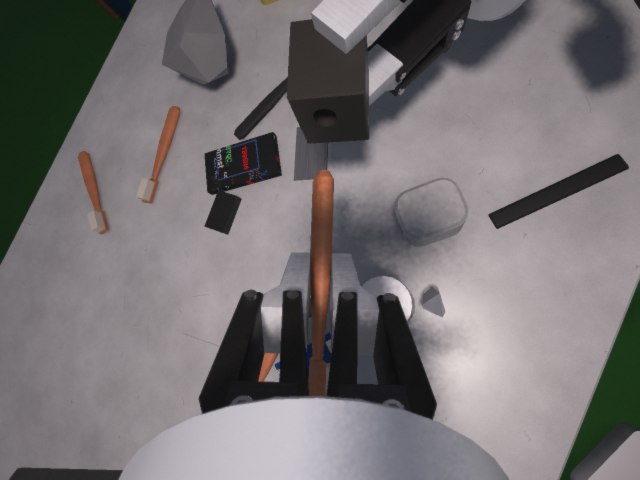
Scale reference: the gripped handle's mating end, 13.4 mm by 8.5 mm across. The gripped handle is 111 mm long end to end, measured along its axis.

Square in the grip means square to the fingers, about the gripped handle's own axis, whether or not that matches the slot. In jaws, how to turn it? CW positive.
-19.2°

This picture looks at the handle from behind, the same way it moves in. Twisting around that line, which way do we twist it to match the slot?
Counterclockwise.

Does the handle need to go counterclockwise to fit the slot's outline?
Yes

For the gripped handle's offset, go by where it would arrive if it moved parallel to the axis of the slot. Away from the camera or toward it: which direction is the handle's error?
Toward the camera.

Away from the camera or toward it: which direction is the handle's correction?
Away from the camera.
